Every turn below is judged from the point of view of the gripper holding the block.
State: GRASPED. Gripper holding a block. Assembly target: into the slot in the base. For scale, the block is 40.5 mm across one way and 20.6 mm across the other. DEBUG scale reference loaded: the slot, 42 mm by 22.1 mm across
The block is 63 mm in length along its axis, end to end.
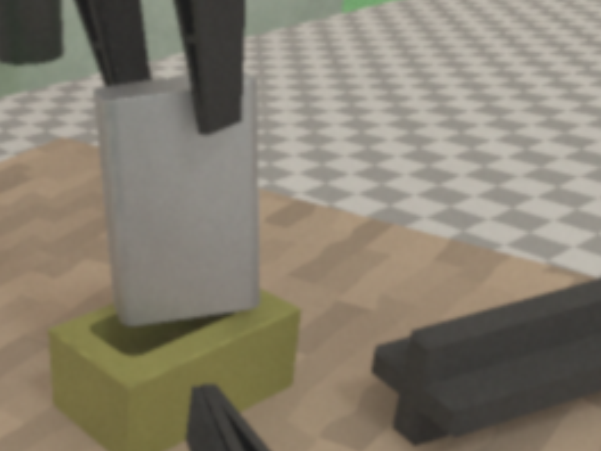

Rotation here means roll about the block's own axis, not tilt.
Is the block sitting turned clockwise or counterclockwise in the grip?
Clockwise

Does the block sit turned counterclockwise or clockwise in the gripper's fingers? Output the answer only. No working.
Clockwise
